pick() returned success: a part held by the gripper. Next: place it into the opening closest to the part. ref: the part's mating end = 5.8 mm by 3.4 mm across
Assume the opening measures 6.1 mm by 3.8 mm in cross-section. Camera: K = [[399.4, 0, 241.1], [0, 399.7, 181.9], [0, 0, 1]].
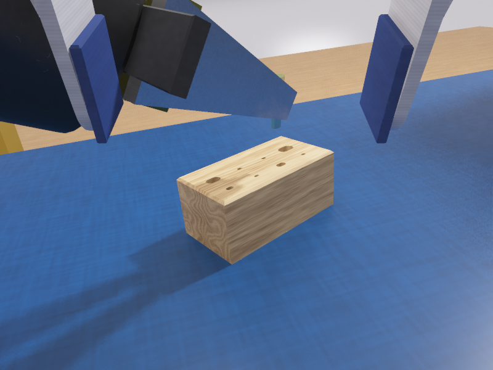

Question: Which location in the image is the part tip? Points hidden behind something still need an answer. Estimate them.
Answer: [276, 127]
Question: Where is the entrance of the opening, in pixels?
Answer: [280, 164]
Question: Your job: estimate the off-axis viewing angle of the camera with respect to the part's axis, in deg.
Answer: 66
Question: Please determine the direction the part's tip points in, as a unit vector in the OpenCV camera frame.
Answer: [0.02, 0.85, 0.52]
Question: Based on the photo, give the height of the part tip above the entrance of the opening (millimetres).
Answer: 21.4
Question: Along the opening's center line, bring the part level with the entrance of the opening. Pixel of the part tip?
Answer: [278, 163]
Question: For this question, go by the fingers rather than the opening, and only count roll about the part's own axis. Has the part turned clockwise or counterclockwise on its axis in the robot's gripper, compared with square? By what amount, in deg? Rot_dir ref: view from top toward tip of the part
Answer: Hard to tell from this view: probably between 14° clockwise and 29° counterclockwise. I'd look again from closer, or from another side.
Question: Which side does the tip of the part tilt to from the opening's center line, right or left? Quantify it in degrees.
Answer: 4° left
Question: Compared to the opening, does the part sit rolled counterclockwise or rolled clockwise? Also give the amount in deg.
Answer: Can't tell exactly from this view: probably between 26° clockwise and 17° counterclockwise. I'd look again from closer, or from another side.
